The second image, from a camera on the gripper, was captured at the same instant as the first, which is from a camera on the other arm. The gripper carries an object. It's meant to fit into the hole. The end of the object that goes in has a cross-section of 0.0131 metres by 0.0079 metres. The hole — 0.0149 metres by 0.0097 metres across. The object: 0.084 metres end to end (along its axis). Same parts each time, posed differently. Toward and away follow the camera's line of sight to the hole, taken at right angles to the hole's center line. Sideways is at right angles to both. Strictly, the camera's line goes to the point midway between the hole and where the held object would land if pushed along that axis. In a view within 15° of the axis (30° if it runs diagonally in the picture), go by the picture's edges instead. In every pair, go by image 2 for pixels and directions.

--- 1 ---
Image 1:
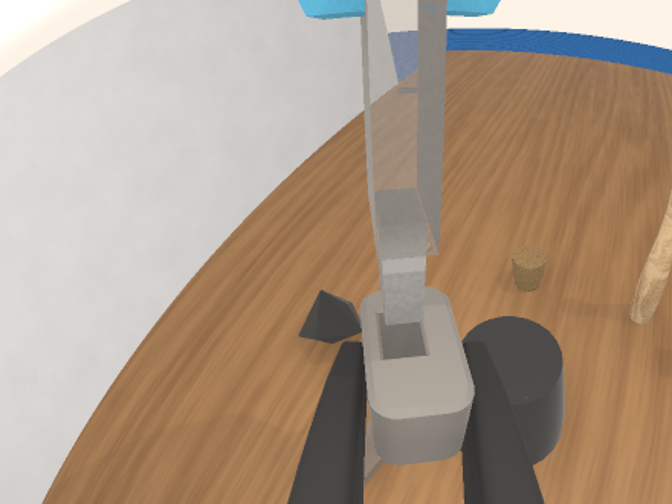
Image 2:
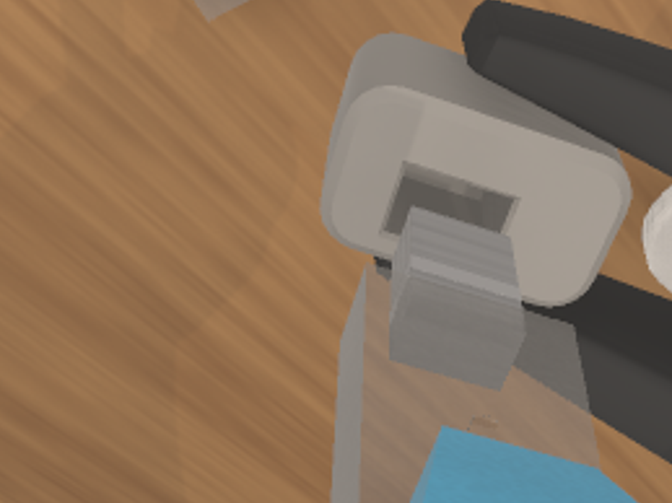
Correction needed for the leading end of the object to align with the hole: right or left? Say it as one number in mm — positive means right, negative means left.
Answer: 0.0
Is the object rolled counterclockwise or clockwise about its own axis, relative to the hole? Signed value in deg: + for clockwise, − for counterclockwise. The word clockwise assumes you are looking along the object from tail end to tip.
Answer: 0
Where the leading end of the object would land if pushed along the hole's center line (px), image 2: (448, 217)

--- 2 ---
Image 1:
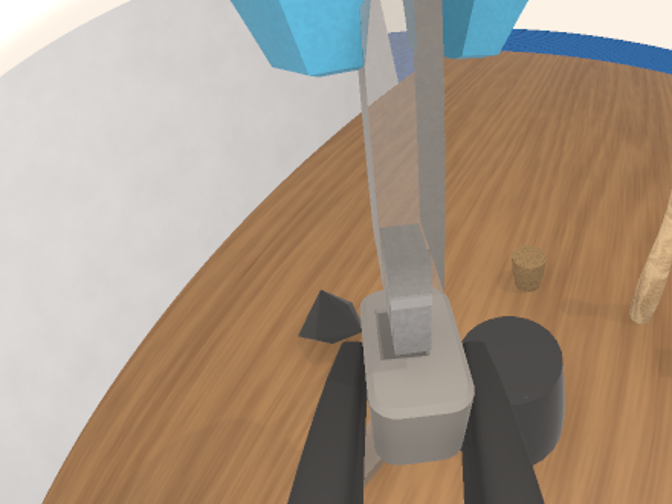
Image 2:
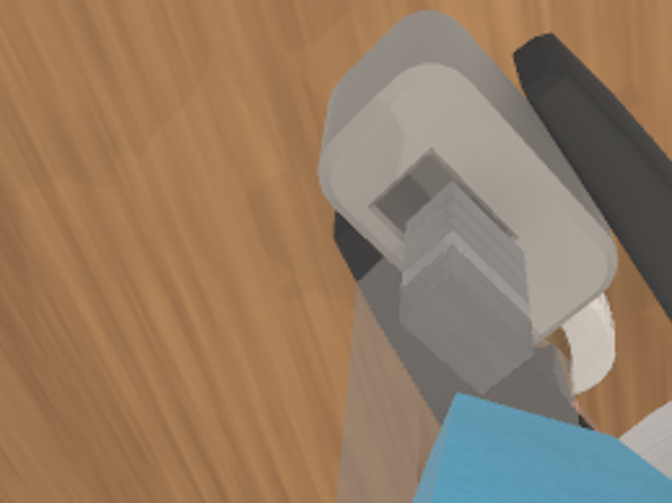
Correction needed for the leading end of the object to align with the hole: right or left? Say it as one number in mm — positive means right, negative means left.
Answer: -2.7
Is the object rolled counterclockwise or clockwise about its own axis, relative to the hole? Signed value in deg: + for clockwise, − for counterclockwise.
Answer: -1
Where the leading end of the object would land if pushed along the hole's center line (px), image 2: (464, 227)

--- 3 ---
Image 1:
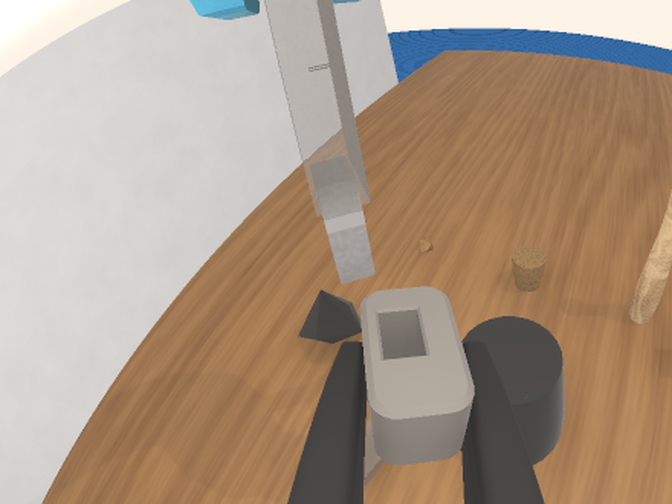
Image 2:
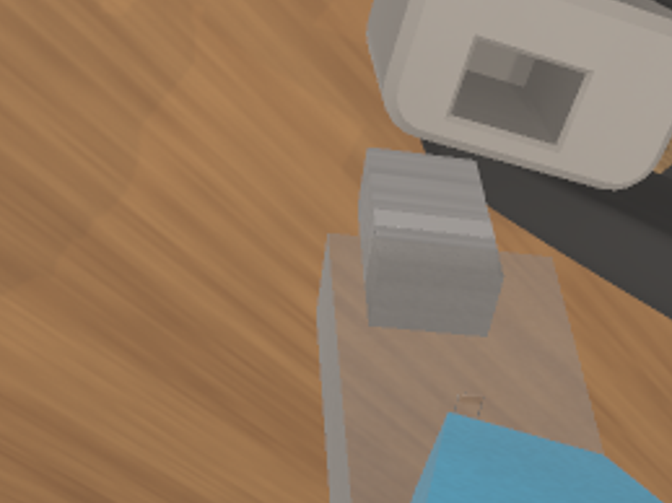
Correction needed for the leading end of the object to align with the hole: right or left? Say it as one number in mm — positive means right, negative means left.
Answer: 15.6
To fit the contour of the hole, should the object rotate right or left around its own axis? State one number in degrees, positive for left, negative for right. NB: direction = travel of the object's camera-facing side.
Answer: -9
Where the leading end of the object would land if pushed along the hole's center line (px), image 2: (404, 142)

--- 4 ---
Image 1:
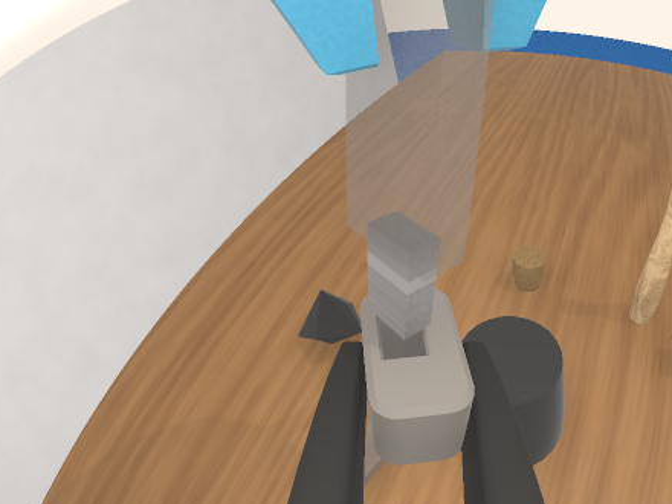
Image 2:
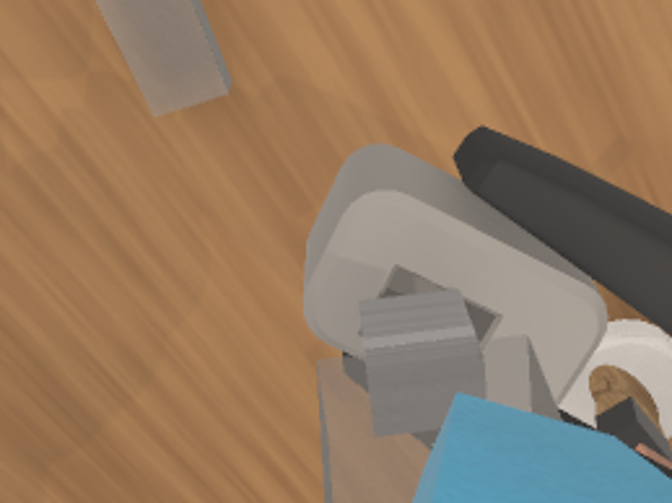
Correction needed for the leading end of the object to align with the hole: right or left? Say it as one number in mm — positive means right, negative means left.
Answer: 2.4
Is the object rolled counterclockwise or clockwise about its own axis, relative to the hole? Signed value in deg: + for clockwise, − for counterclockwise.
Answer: -33
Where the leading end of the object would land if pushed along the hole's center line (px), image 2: (411, 316)

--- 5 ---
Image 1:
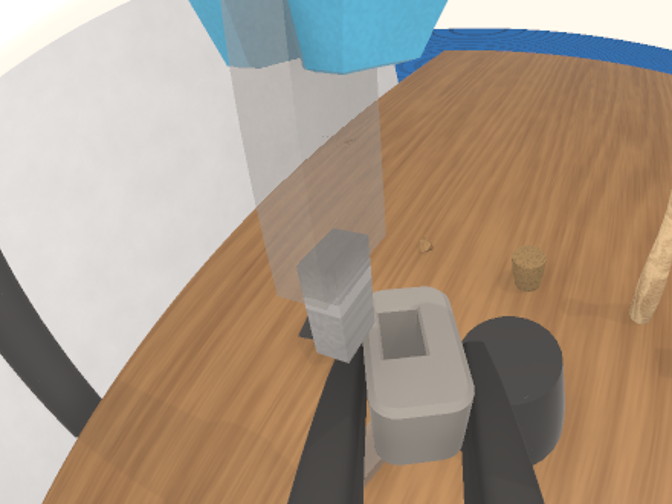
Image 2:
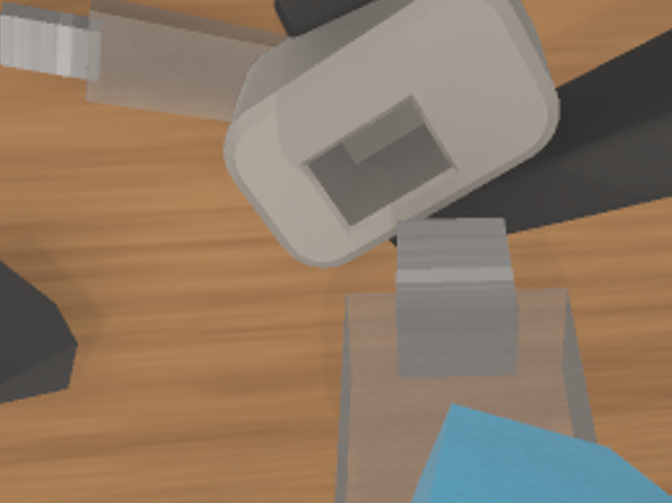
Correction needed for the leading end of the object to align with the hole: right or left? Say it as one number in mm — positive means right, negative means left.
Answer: -8.8
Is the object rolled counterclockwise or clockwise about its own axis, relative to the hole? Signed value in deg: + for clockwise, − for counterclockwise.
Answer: 30
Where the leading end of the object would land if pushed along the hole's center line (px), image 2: (450, 238)

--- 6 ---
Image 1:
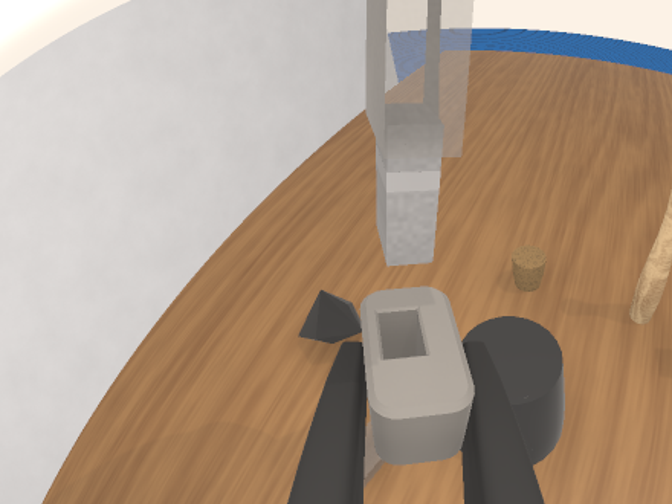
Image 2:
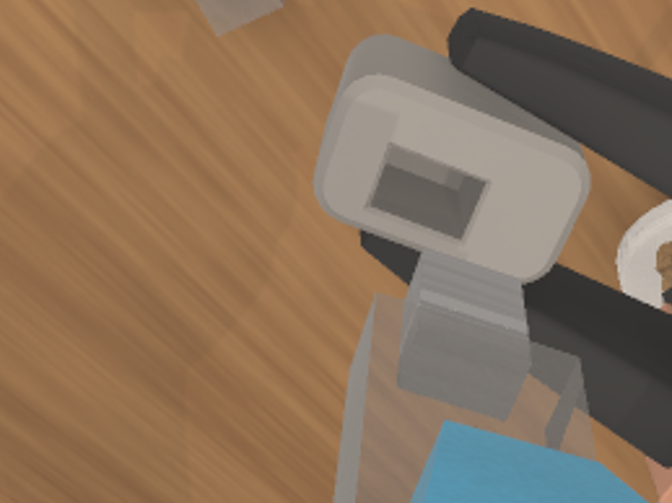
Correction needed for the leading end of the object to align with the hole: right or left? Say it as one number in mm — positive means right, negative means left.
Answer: -4.4
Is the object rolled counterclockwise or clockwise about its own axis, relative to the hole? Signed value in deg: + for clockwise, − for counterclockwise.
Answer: -3
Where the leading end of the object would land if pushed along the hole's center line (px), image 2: (457, 207)
